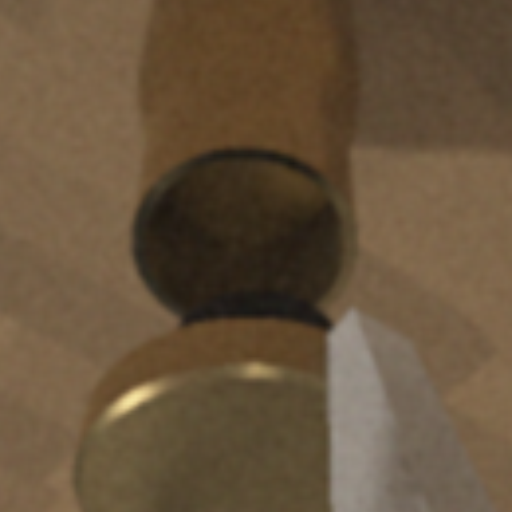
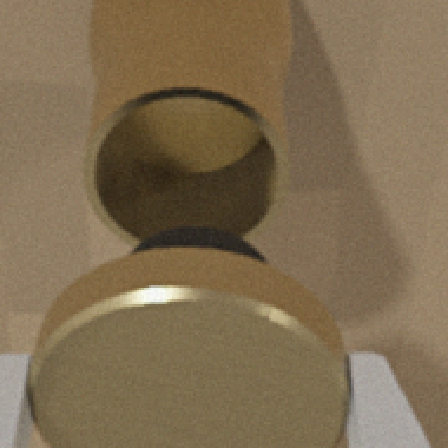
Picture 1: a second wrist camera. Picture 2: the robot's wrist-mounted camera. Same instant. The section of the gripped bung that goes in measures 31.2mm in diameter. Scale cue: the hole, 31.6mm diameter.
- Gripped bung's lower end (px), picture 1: (257, 357)
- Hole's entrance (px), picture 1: (245, 248)
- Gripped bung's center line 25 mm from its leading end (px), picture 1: (251, 494)
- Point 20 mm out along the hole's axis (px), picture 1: (242, 329)
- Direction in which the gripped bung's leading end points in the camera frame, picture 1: [0.02, -0.72, 0.69]
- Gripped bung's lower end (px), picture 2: (196, 288)
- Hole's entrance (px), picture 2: (186, 179)
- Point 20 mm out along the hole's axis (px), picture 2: (184, 253)
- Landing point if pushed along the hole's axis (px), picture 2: (198, 185)
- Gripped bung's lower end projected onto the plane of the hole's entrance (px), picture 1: (258, 243)
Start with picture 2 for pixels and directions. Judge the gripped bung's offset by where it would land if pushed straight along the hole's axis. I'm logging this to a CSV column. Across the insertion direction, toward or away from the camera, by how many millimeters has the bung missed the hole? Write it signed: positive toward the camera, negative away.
-1.2
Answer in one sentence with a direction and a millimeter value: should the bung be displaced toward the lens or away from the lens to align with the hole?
It should be displaced 1.2 mm toward the lens.
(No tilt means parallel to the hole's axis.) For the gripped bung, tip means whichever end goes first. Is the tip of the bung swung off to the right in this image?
Yes.
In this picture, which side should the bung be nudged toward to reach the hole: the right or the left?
It should be nudged toward the left.
